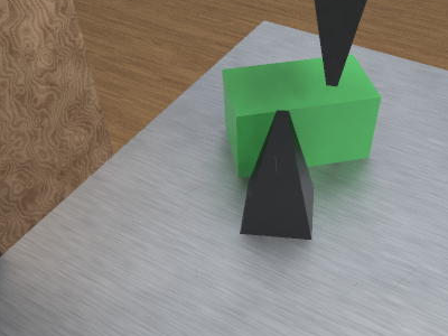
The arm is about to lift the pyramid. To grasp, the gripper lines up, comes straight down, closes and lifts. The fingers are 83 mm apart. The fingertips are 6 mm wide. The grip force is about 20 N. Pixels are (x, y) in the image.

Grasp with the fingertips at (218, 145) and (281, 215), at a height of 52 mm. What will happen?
The fingers miss it, and close on air.
